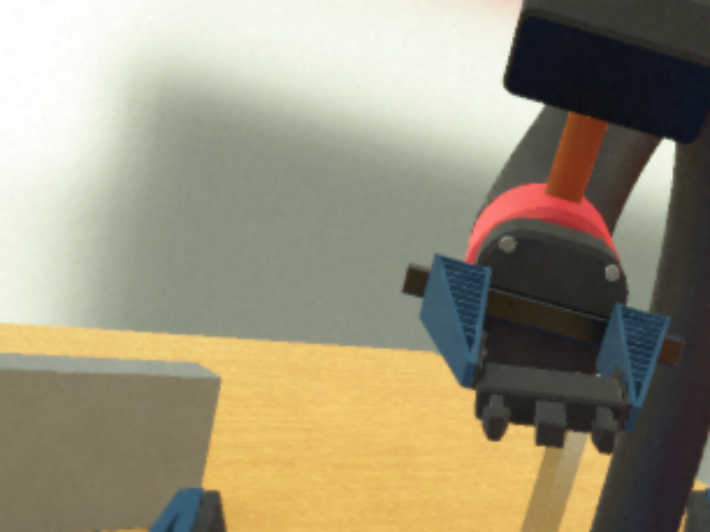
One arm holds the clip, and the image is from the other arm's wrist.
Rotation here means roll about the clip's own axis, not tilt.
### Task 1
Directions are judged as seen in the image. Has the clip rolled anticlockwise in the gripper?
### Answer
Yes
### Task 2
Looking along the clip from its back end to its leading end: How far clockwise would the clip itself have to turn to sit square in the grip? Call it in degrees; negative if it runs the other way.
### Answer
-8
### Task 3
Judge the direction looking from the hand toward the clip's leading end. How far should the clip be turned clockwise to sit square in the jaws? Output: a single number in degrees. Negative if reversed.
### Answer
-8
